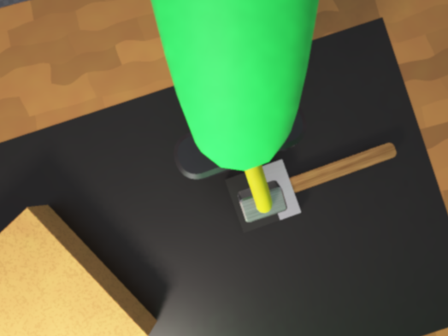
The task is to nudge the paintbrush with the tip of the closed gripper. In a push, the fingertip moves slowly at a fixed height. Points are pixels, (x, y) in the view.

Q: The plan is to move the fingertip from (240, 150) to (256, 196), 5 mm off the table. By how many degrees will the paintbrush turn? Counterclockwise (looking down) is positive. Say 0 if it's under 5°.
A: 16
